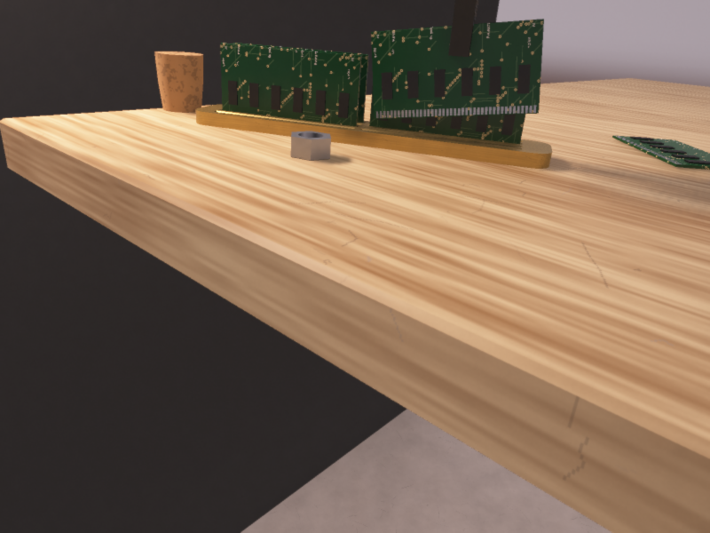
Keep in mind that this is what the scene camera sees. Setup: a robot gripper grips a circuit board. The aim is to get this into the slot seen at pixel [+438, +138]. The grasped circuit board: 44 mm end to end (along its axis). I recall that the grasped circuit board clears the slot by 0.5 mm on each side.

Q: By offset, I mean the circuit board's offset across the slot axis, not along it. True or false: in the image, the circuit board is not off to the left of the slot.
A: True
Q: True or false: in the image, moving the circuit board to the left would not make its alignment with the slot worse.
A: True
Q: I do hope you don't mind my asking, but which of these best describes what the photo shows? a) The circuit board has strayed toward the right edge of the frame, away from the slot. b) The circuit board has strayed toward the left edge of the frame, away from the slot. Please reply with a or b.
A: a
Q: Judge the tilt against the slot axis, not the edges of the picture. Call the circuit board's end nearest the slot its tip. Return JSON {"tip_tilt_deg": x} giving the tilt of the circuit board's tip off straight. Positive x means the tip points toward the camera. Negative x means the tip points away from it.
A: {"tip_tilt_deg": 5}
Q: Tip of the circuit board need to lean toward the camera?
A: No
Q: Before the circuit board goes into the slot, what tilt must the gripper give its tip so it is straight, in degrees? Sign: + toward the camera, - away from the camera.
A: -5°
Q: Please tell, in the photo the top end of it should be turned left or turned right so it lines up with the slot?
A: right
